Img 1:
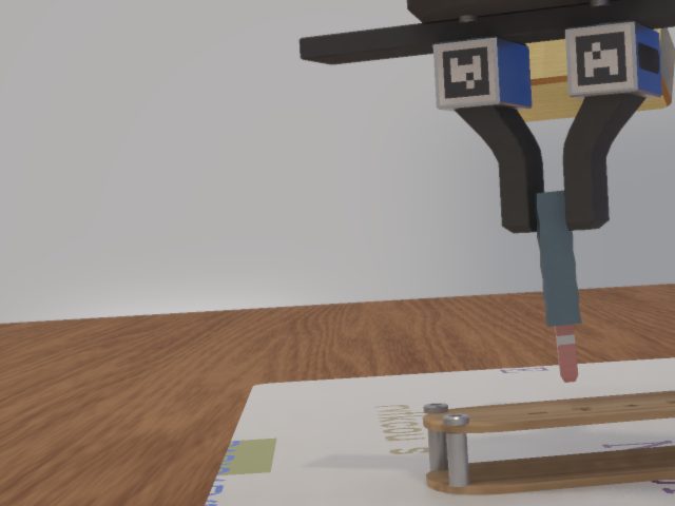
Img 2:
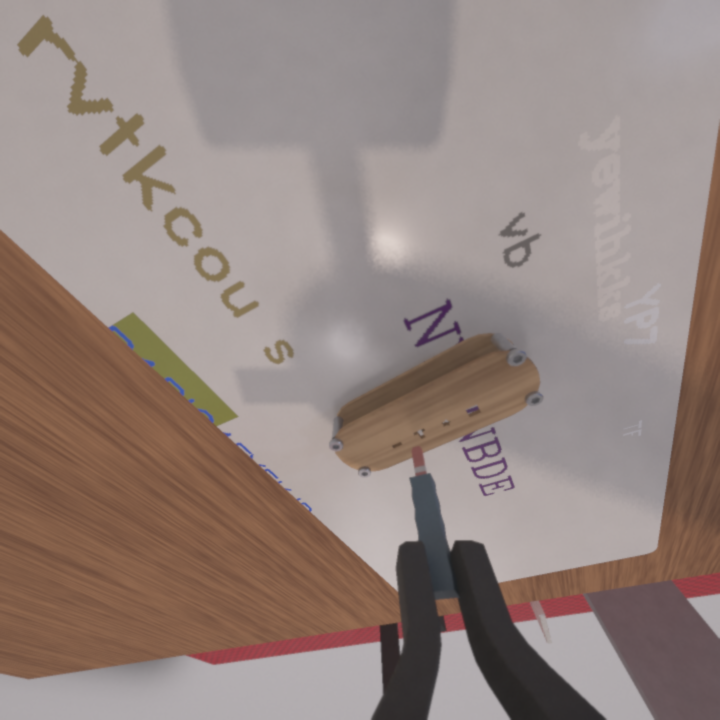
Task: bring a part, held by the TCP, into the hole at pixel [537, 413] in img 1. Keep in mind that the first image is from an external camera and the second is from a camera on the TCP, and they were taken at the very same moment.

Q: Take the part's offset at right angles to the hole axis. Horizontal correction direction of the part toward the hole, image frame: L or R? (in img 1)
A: L
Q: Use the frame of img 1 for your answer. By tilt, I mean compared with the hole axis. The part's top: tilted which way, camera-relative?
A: Toward the camera.
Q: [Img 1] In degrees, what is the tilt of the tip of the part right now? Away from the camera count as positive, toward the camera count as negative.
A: +2.4°
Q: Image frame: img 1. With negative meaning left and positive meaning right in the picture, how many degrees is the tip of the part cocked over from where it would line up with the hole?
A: 2.6°
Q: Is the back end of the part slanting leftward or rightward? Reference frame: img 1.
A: It slants leftward.
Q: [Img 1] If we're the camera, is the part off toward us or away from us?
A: away from us
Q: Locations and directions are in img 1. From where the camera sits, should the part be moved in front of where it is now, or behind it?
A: in front
